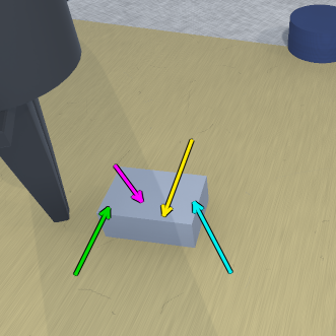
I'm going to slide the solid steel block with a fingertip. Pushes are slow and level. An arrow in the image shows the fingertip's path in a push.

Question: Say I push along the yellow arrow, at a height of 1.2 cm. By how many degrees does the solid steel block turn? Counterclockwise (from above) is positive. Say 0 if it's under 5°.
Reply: -38

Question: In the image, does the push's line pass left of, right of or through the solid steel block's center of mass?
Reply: Right of it

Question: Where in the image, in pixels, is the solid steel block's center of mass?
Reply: [156, 205]

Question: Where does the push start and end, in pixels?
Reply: From [191, 140] to [164, 214]
